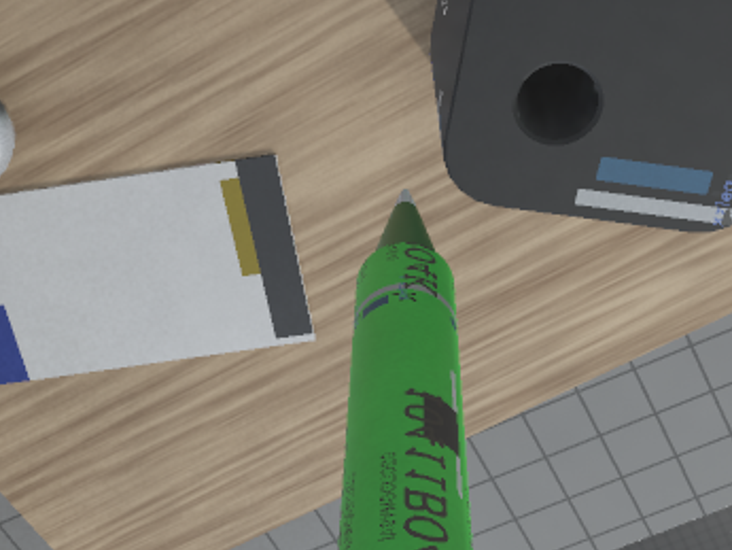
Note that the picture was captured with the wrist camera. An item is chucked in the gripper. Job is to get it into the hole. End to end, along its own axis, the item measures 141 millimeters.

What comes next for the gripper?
Swing the item's back end 2° farther from the camera, pivoting on its leading end. Move the item 0.031 m right. Then guide it straight in.
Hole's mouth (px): [558, 103]
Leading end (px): [405, 192]
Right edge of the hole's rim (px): [598, 95]
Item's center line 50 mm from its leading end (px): [405, 338]
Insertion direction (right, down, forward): [-0.03, -0.47, 0.88]
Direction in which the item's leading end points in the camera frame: [0.00, -0.44, 0.90]
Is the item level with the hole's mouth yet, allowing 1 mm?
No
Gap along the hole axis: 0.025 m
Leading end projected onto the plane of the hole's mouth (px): [401, 135]
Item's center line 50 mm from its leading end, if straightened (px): [415, 347]
